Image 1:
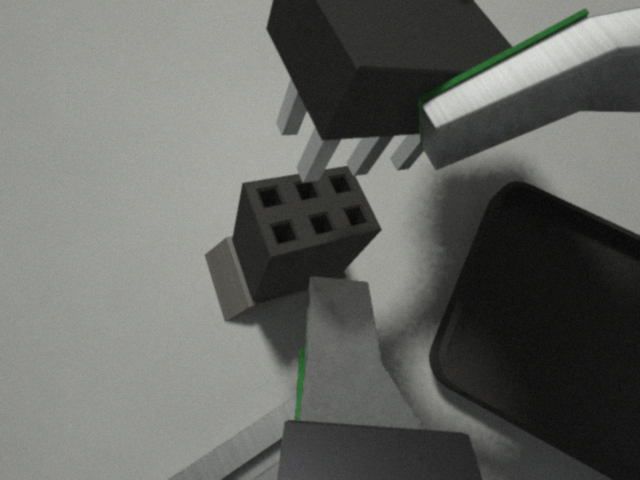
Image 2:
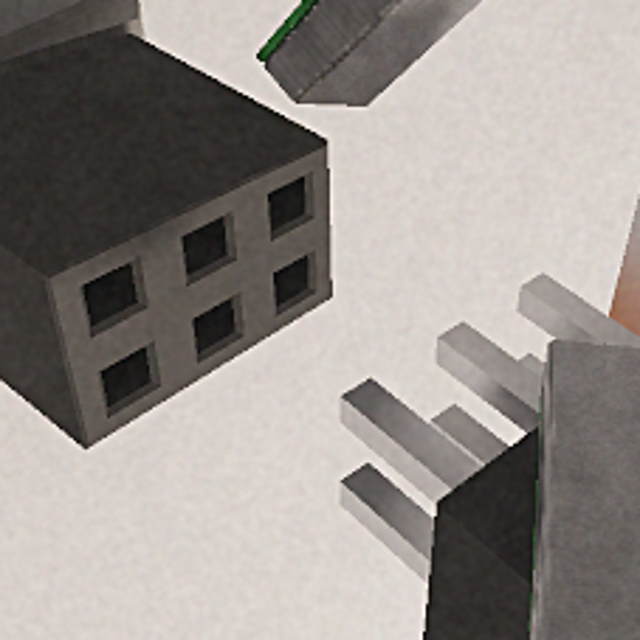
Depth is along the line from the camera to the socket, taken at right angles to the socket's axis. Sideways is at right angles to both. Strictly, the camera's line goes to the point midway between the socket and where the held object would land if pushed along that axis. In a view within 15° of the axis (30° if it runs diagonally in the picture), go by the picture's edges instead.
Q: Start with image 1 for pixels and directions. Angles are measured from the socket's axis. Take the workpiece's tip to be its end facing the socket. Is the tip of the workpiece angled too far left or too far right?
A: Too far left
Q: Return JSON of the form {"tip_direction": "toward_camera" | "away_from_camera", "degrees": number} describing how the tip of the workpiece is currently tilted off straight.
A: {"tip_direction": "toward_camera", "degrees": 4}
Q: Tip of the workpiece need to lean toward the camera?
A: No
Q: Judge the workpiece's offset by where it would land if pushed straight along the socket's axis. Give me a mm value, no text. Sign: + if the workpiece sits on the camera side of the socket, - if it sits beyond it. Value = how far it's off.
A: 5.1
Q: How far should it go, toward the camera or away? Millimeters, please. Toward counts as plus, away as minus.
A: -5.1 mm
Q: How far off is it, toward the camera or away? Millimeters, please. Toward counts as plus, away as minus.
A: +5.1 mm
